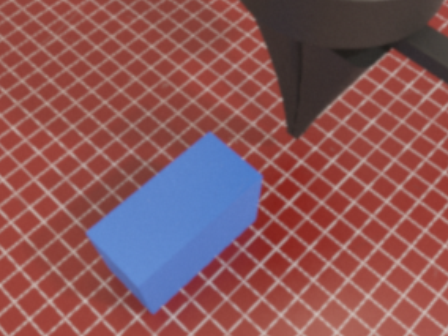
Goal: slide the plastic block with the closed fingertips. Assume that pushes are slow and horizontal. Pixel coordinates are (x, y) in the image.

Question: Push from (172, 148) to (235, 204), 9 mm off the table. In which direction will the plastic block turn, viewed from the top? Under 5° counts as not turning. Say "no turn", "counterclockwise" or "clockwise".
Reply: clockwise
